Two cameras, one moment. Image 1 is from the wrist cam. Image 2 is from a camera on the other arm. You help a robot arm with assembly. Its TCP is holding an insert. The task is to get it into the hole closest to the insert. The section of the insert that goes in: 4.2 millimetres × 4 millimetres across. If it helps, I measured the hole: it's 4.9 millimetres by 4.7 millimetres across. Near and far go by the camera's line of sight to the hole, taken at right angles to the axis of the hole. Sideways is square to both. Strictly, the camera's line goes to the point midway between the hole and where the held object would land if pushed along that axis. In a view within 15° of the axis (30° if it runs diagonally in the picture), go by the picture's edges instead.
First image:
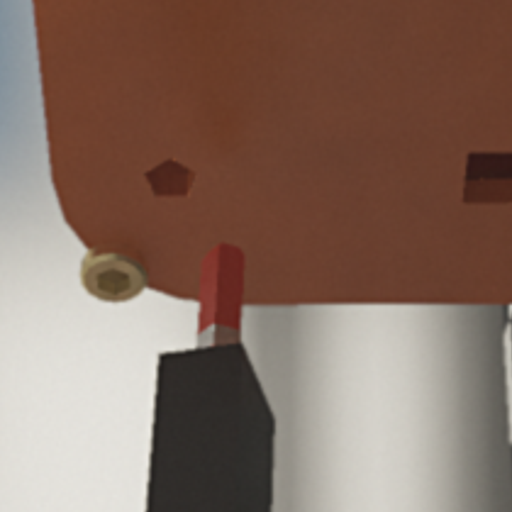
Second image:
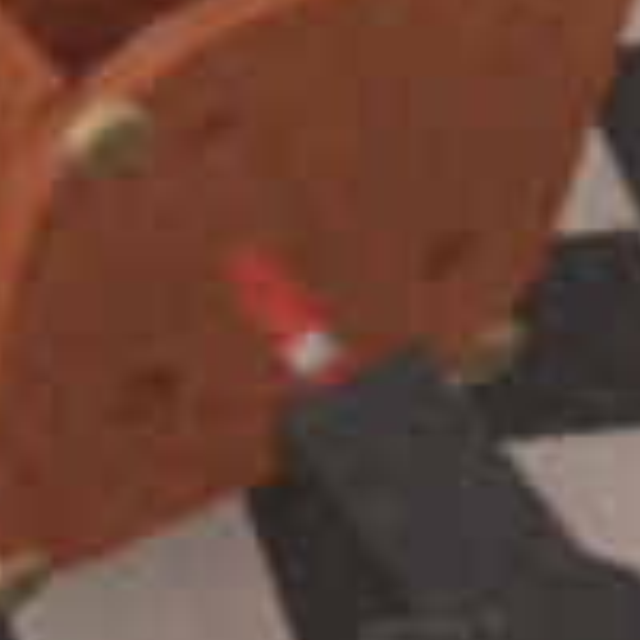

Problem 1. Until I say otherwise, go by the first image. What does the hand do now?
Swing the insert's back end 2 degrees right and 8 degrees to the near side, pivoting on its tip. Turn it 14 degrees clockwise, as seen from its back end. Move the insert 5 mm left and 2 mm to the near side. Then guide it straight in.
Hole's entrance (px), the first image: (171, 180)
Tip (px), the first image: (225, 252)
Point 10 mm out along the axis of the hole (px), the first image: (168, 250)
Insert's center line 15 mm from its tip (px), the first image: (218, 382)
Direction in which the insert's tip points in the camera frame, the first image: [0.06, -0.80, 0.59]
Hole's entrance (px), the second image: (210, 132)
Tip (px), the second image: (238, 258)
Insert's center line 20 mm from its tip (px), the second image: (380, 447)
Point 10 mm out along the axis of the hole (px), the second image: (293, 219)
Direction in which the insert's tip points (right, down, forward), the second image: [-0.38, -0.64, 0.66]
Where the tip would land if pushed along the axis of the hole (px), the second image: (175, 190)
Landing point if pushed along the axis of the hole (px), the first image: (226, 197)
